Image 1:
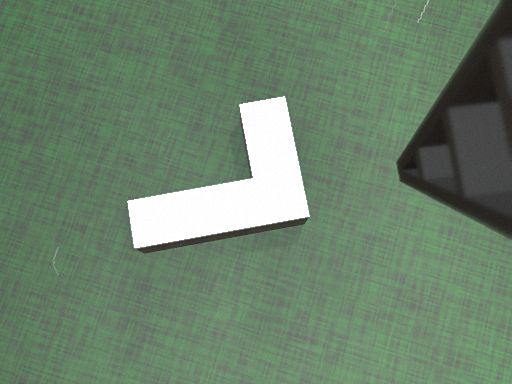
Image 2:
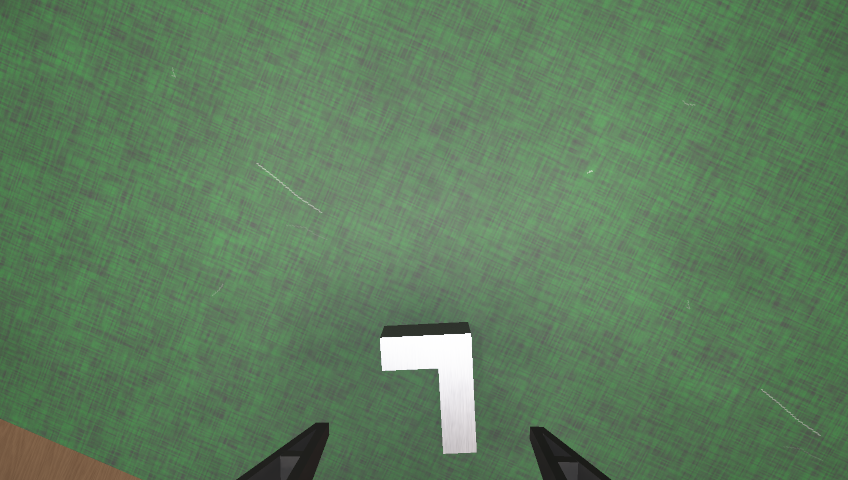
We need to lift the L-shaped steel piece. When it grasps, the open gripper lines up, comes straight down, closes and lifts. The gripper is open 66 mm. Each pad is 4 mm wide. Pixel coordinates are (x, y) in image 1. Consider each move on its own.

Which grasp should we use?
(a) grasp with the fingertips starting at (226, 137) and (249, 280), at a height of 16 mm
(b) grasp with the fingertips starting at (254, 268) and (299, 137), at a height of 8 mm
(a)

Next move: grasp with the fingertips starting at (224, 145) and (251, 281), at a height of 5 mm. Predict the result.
It's held firmly, and lifts cleanly.

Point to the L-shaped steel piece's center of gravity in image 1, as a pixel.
(235, 191)

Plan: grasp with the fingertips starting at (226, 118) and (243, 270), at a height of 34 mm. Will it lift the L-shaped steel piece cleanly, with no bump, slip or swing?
No

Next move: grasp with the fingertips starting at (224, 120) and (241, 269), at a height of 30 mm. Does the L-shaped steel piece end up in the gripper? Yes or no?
No

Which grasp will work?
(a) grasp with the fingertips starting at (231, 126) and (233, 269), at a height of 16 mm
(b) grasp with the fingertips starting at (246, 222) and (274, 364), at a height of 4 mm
(a)

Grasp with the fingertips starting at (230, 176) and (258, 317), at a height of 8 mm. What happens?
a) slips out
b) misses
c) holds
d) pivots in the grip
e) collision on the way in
c

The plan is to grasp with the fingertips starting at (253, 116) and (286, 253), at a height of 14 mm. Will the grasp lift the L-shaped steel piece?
No
